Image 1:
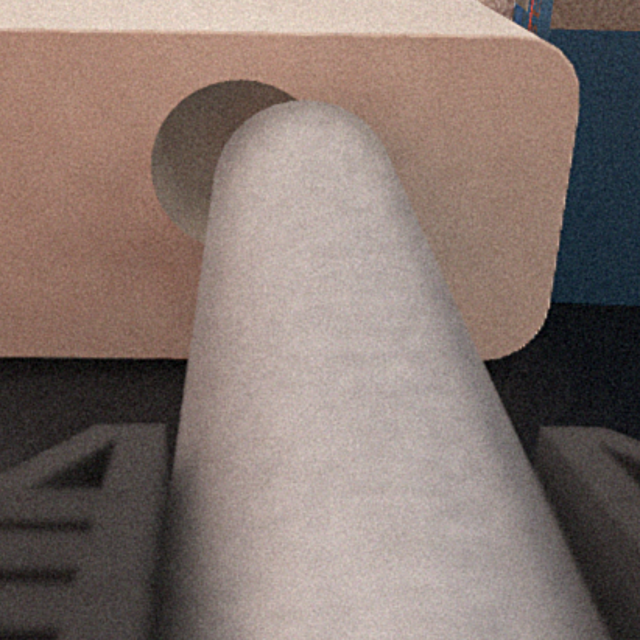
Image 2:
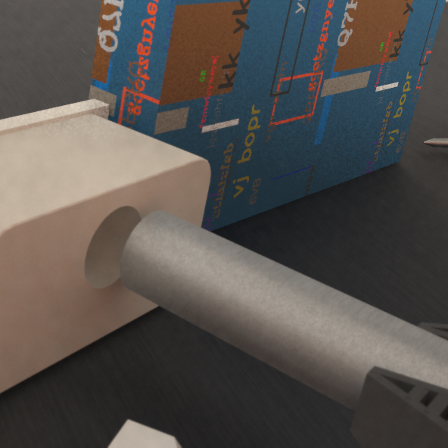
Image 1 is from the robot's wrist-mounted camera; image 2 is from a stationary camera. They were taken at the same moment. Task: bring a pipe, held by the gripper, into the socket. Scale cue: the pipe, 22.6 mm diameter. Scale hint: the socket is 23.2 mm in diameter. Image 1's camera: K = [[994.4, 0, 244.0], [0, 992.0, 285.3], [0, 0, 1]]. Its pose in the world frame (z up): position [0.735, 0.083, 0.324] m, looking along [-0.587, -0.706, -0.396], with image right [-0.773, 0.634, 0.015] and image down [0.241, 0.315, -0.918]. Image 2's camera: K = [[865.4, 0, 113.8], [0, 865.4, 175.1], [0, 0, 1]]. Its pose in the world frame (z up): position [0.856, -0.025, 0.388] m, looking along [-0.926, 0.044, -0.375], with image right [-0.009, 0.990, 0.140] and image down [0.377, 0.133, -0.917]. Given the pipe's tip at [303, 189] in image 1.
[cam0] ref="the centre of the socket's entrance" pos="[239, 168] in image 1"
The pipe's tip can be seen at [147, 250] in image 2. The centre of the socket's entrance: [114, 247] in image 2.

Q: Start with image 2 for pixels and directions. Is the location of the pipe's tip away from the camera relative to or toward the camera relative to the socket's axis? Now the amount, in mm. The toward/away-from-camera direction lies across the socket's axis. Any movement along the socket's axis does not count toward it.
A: Away, 7.4 mm

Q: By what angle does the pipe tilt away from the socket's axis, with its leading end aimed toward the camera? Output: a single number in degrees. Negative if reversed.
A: -1

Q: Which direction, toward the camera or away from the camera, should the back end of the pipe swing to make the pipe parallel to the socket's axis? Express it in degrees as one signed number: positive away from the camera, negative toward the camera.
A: +1

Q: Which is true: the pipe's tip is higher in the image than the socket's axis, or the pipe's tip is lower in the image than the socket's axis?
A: Higher

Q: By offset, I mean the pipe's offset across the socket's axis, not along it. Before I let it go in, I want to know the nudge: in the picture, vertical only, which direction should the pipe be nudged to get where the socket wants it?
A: Down

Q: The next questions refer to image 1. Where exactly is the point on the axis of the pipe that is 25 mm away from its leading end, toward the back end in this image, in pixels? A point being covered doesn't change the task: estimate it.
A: [313, 262]

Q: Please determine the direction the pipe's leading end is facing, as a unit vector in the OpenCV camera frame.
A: [0.01, -0.39, 0.92]

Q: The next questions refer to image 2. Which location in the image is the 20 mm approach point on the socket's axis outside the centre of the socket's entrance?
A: [176, 278]

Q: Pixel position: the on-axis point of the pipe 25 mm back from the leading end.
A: [226, 289]

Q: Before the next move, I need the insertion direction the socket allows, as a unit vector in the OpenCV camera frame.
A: [-0.77, -0.34, 0.55]

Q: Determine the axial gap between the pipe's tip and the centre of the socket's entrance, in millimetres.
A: 5.2 mm

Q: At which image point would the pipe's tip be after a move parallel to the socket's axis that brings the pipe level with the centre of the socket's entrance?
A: [132, 242]

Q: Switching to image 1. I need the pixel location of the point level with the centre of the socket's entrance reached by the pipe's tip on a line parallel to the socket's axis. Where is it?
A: [300, 177]
